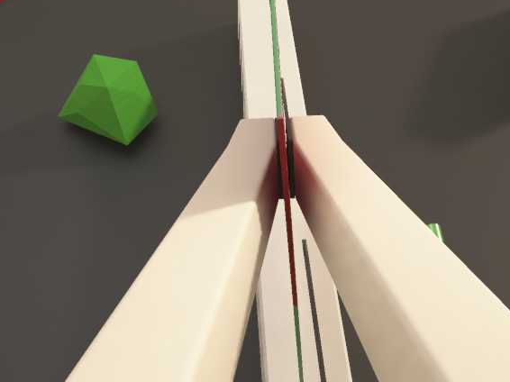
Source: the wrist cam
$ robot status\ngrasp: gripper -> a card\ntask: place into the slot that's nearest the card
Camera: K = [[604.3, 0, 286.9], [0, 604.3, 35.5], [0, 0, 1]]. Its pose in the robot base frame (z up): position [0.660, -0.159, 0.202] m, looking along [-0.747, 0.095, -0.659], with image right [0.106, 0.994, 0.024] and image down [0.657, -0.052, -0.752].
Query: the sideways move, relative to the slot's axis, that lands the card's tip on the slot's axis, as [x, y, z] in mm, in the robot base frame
[11.2, 5.1, 0.0]

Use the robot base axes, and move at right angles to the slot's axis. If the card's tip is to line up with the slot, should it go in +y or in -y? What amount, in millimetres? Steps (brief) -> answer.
Move right ≈ 7.4 mm, along [0.22, 0.98, 0.00]
Move away from the camera ≈ -9.9 mm, along [-0.98, 0.22, 0.00]
y: 7.4 × 0.98 + -9.9 × 0.22 = 5.1 mm
=> +y, 5.1 mm

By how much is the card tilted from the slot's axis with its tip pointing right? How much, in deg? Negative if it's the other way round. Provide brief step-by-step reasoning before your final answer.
Tip at (294, 276)
50 mm back along its center line: (283, 148)
If it were straight, that would be at (301, 160)
The difference has a component of 19.1 px left
At about 4.66 px/mm, that's 19.1 / 4.66 = 4.1 mm
Its upper end leans asin(4.1 / 50) = 5° that way, so its tip points right
=> 5

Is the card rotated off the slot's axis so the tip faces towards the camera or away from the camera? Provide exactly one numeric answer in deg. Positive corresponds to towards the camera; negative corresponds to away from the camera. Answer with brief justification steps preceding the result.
If it were straight, the card would be seen about 27° from end-on
It's seen about 31° from end-on
Its upper end leans 31 - 27 = 4° away from the camera, so its tip points towards the camera
=> 4

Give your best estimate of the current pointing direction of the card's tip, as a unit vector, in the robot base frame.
[0.08, 0.07, -0.99]

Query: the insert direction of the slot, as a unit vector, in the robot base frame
[0.00, 0.00, -1.00]

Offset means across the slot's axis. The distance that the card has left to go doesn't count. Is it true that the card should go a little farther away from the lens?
No

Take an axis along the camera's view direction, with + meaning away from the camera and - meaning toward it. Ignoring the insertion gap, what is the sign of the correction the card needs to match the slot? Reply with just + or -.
-

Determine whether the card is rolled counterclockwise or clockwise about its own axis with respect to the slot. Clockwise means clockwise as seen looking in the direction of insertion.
clockwise

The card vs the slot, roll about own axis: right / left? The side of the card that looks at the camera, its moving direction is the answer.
left
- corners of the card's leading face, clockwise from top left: (287, 197), (290, 197), (303, 377), (299, 377)
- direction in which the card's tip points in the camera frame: [0.05, 0.80, 0.60]
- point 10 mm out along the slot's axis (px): (319, 316)
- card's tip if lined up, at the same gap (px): (319, 316)
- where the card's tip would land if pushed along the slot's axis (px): (293, 293)
